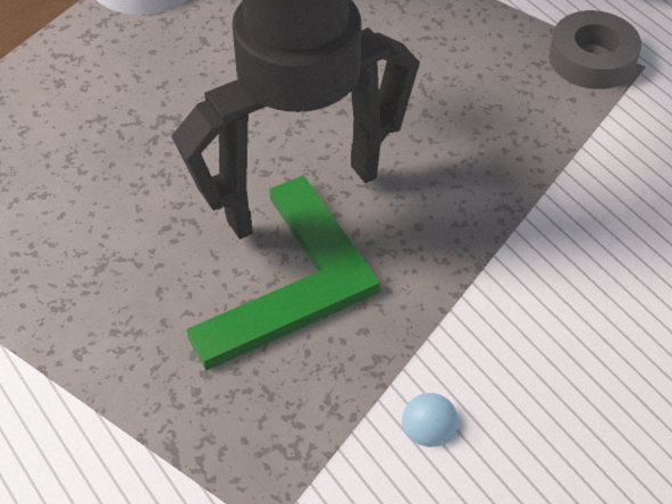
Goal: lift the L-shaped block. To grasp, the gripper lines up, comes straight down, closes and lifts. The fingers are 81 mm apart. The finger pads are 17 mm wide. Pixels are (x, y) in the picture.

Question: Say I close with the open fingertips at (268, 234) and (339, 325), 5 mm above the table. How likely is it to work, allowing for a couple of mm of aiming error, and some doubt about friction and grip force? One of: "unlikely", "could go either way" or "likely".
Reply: likely
